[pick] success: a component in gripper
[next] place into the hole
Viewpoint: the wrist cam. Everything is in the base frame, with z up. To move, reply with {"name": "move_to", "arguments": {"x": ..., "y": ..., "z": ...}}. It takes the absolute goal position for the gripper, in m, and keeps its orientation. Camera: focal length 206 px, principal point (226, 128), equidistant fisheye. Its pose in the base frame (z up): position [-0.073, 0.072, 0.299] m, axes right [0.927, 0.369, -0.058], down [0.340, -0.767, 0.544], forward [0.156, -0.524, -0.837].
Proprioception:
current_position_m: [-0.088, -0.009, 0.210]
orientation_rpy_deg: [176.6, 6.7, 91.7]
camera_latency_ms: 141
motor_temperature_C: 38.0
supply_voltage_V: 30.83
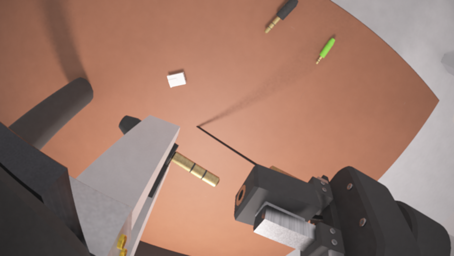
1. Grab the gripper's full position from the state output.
[-0.088, -0.009, 0.210]
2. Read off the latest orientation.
[176.6, 6.7, 91.7]
